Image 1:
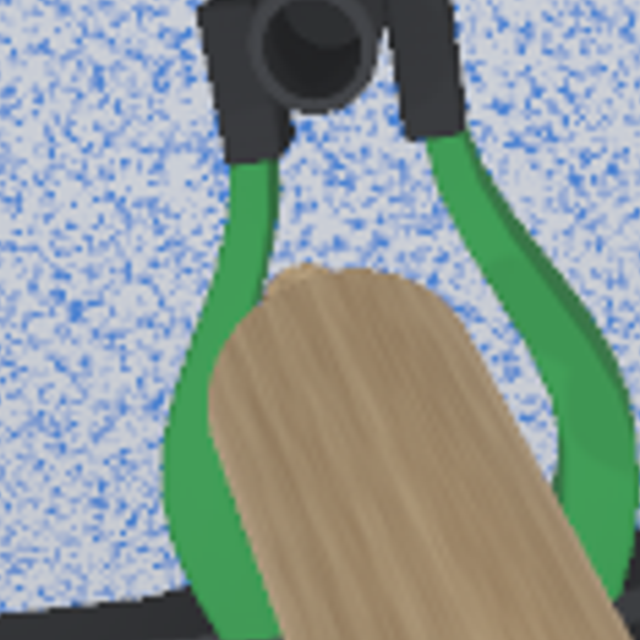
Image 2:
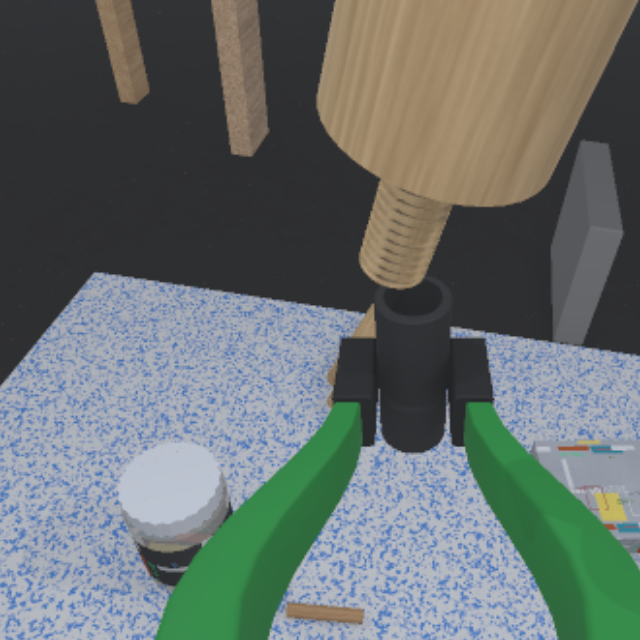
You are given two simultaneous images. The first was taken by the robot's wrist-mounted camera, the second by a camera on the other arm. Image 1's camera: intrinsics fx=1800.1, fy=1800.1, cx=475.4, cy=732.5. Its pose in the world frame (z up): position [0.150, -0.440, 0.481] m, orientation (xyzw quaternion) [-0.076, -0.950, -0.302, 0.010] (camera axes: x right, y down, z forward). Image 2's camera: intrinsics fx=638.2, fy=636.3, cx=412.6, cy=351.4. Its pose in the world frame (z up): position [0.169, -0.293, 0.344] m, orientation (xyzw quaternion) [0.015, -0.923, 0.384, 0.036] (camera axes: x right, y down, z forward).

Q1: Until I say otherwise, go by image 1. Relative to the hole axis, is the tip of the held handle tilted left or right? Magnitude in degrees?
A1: left, 16°

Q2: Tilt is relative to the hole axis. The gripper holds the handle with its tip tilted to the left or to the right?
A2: The tip is tilted to the left.

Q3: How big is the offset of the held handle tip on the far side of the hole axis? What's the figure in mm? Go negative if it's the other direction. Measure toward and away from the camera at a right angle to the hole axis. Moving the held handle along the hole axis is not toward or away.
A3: 20

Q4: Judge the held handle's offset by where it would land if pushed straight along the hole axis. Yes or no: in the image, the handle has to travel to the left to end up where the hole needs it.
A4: Yes
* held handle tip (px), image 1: (303, 303)
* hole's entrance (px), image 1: (312, 49)
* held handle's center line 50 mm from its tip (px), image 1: (409, 543)
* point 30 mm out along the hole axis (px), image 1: (286, 130)
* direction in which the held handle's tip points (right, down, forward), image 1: [-0.26, -0.61, 0.75]
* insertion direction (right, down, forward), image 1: [0.01, -0.58, 0.81]
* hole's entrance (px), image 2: (413, 296)
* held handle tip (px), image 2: (392, 265)
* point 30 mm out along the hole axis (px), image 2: (413, 149)
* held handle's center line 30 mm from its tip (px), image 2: (459, 65)
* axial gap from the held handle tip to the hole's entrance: 23 mm
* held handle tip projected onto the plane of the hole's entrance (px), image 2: (395, 376)
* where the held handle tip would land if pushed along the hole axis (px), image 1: (321, 229)
